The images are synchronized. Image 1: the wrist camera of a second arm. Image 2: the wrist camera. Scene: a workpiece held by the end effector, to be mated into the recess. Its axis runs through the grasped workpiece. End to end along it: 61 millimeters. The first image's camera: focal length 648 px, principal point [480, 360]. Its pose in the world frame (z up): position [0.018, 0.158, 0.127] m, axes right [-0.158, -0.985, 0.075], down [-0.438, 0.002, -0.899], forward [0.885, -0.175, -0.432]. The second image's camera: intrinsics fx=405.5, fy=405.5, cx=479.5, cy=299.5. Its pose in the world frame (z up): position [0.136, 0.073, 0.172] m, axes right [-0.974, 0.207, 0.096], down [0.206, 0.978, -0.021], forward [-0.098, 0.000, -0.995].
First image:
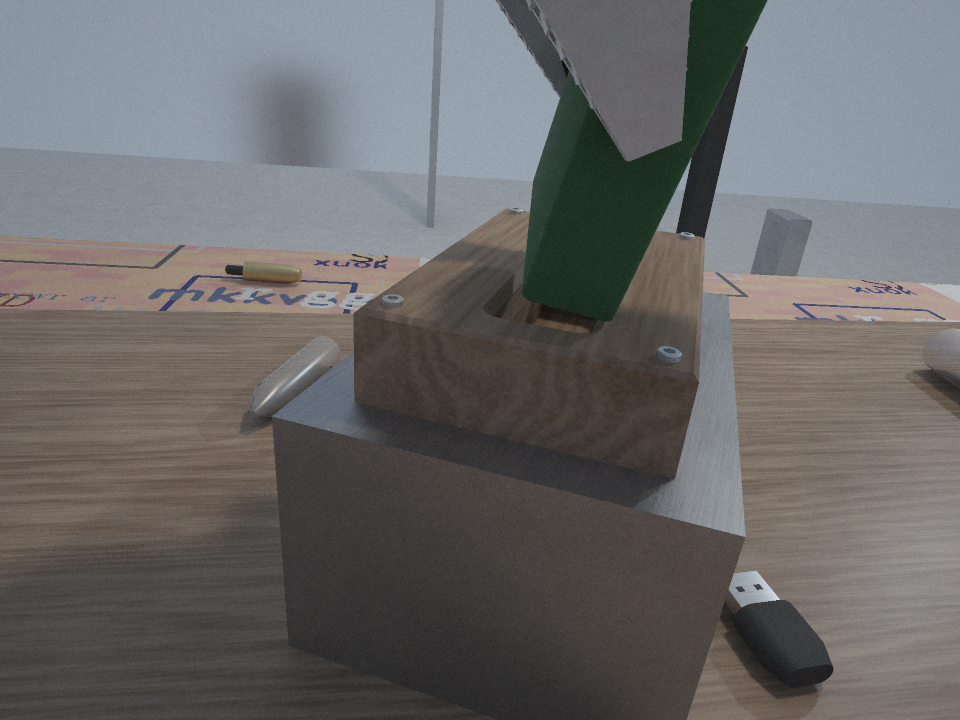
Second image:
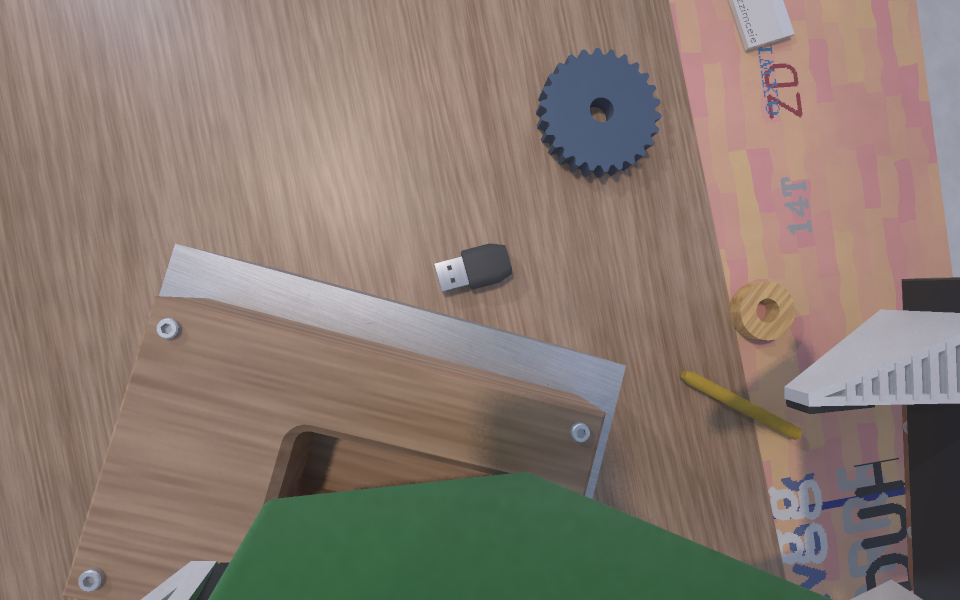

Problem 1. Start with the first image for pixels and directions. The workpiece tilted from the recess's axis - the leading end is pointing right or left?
left

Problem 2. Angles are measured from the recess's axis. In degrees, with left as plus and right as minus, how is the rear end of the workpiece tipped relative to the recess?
-12°

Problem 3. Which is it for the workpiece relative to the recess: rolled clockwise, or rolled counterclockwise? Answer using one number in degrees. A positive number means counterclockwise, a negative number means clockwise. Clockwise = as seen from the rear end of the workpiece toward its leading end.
14

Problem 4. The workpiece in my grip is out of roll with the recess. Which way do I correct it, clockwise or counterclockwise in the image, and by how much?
Clockwise, by 14°.

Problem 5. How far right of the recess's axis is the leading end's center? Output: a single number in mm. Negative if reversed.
-0.9

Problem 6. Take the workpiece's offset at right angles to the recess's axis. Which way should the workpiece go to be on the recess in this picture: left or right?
right

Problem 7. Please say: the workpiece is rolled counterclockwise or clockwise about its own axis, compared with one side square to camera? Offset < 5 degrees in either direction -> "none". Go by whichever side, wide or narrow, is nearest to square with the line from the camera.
counterclockwise

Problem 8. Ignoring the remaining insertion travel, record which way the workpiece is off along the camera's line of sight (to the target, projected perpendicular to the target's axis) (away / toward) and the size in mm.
Toward, 1.4 mm

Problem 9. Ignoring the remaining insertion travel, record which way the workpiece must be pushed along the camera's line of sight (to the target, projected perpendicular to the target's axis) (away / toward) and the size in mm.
Away, 1.4 mm

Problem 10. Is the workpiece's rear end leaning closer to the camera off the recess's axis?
yes

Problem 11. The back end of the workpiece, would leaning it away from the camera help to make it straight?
Yes
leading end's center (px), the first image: [567, 240]
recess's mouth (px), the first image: [566, 279]
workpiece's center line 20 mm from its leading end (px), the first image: [601, 155]
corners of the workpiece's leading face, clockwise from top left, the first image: [533, 177], [602, 197], [614, 324], [521, 299]
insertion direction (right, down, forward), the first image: [-0.07, 0.90, 0.43]
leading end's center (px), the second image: [412, 533]
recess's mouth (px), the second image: [409, 505]
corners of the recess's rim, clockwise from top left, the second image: [294, 431], [541, 489], [518, 576], [268, 522]
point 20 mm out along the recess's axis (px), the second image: [399, 562]
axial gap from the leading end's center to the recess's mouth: 9.3 mm
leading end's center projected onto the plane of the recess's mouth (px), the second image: [415, 510]
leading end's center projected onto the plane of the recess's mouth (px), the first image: [562, 281]

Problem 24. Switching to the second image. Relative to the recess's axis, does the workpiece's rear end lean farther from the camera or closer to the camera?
closer

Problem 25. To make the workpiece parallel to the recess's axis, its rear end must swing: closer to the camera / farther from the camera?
farther
